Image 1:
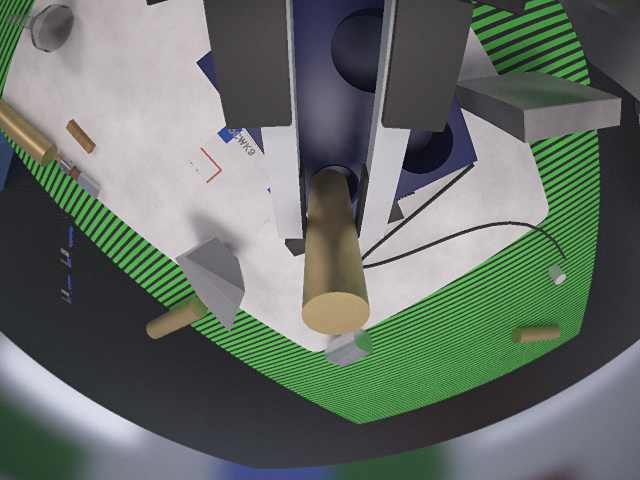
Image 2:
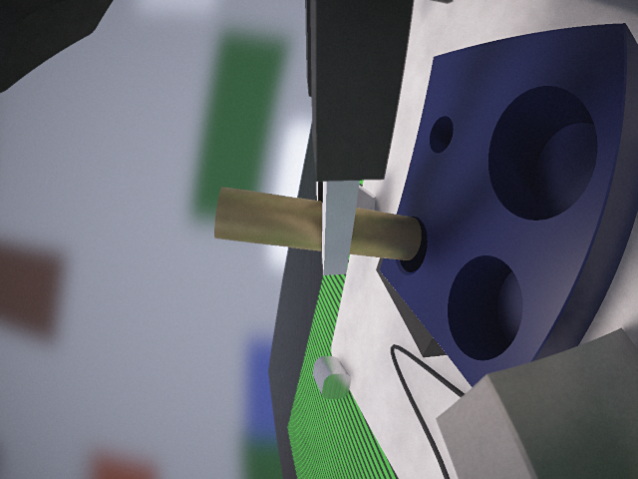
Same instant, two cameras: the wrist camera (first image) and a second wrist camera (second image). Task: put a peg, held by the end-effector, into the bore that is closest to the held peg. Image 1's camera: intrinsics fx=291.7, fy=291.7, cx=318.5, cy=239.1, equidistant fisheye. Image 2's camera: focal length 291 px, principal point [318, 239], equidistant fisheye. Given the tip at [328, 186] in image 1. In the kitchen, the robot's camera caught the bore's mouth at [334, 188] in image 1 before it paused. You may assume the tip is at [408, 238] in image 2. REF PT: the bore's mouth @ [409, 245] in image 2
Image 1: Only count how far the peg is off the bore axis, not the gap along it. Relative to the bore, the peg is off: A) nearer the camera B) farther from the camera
A

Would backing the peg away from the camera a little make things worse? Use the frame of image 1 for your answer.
No

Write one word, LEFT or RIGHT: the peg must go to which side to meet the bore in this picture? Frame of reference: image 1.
RIGHT

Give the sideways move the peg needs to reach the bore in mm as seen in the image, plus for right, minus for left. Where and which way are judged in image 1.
+4 mm
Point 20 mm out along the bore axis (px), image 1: [336, 203]
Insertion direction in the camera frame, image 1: [0.00, -0.59, 0.81]
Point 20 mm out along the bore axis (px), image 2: [378, 241]
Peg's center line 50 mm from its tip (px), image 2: [324, 226]
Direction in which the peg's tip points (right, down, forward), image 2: [0.96, 0.12, 0.26]
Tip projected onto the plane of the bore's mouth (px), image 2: [409, 238]
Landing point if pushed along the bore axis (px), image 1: [328, 186]
